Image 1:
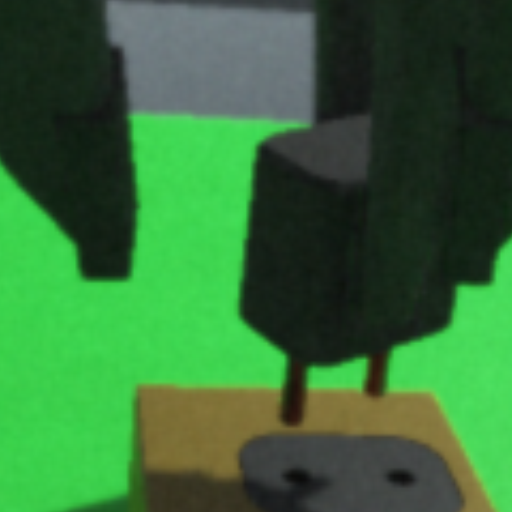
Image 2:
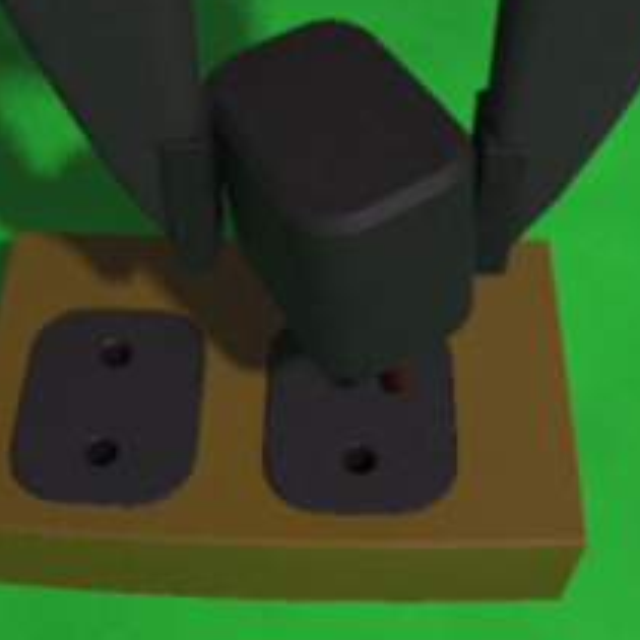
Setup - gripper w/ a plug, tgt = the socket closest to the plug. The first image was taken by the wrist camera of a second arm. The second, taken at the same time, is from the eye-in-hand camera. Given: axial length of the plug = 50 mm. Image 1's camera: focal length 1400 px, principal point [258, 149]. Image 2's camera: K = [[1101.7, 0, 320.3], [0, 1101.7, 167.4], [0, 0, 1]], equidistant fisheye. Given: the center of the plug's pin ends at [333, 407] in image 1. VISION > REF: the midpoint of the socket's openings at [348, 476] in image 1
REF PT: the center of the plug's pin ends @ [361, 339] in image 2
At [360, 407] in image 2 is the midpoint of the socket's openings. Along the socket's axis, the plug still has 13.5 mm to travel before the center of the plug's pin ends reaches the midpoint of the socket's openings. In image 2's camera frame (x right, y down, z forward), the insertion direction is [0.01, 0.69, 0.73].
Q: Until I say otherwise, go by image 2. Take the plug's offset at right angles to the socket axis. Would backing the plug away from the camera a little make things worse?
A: Yes
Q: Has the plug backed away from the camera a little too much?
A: Yes
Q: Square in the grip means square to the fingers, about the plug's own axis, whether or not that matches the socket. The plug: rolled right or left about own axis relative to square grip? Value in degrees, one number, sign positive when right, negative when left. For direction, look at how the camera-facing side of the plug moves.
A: 30
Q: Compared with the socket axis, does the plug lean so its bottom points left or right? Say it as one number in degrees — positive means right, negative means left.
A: 6
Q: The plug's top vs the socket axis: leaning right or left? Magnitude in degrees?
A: Left, 6 degrees
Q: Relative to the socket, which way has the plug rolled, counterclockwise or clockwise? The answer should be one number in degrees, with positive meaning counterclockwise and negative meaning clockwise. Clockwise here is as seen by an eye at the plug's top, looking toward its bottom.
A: 30
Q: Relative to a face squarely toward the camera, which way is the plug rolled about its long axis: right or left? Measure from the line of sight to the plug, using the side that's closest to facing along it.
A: Right
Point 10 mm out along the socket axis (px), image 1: [354, 425]
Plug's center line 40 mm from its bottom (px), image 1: [362, 199]
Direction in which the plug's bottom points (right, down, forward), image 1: [-0.10, 0.92, 0.38]
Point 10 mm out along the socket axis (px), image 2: [361, 375]
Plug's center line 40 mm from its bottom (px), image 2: [337, 163]
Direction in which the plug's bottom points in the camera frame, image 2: [0.11, 0.68, 0.72]
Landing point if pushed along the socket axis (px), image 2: [359, 385]
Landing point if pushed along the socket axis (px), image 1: [325, 475]
